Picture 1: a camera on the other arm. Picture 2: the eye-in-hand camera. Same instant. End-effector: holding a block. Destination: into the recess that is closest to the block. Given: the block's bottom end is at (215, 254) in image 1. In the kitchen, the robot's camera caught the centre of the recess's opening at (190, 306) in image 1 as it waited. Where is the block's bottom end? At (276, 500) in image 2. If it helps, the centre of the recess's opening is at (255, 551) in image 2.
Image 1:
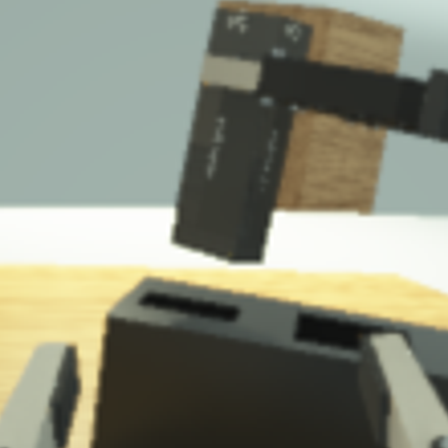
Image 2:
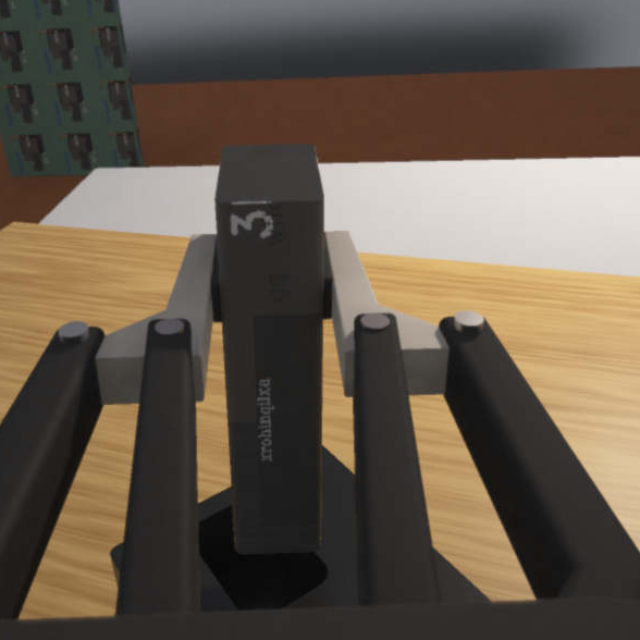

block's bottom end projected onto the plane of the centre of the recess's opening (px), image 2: (282, 558)
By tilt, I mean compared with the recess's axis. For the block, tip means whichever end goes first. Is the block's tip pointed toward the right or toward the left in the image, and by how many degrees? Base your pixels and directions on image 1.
Toward the left, 2.5°
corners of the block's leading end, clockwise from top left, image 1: (165, 243), (200, 243), (266, 265), (233, 265)
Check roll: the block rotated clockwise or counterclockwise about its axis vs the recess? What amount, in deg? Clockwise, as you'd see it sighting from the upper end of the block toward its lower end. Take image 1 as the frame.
clockwise, 31.6°
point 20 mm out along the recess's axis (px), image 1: (198, 250)
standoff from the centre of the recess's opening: 19 mm
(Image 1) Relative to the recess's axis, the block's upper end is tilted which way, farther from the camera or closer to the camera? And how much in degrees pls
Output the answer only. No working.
farther, 2.0°
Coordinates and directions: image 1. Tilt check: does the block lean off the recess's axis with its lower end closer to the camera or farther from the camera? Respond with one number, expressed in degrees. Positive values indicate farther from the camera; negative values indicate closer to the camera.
-2.0
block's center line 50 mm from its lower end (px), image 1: (244, 112)
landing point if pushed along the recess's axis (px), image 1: (207, 306)
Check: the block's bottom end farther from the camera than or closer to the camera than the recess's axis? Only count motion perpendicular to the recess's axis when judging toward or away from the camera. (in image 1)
farther
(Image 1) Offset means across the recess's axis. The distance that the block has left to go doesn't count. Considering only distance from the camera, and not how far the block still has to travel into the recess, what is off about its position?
It is too far from the camera
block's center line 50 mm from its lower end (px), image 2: (272, 320)
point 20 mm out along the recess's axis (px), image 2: (248, 491)
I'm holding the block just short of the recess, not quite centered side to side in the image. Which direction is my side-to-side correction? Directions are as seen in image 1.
Leftward.
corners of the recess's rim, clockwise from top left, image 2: (182, 530), (259, 489), (335, 575), (250, 628)
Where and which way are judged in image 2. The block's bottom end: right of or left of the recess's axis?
right
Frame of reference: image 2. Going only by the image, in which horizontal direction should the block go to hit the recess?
Leftward
